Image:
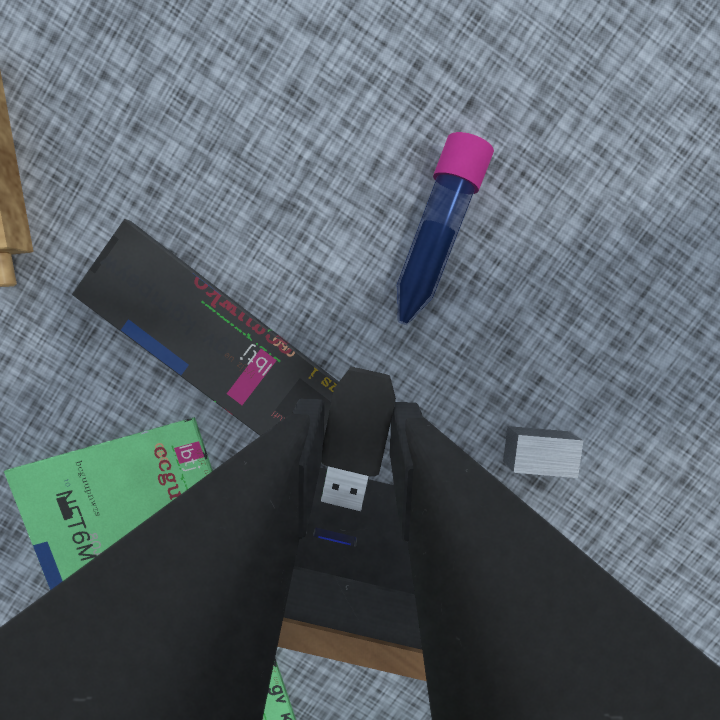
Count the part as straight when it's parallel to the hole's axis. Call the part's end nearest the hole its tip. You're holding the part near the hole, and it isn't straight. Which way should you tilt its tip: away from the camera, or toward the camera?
toward
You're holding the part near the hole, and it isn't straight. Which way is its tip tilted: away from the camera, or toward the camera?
away
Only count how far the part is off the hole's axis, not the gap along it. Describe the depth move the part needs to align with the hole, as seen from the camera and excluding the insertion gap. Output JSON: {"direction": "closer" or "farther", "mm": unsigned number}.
{"direction": "closer", "mm": 2}
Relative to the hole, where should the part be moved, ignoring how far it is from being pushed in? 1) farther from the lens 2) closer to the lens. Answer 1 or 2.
2
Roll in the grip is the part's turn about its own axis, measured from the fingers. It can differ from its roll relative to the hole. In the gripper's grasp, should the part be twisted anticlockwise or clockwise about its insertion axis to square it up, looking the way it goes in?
Anticlockwise
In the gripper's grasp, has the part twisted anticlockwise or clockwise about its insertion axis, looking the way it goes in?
Clockwise
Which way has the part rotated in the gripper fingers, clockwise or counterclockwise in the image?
Clockwise
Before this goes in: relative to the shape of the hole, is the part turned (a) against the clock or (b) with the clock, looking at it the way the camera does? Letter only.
b
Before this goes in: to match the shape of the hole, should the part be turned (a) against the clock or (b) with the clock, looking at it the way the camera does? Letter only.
a
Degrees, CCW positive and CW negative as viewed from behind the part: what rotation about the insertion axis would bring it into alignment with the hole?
5°
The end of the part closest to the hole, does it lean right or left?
It leans right.
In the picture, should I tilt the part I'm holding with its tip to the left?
Yes
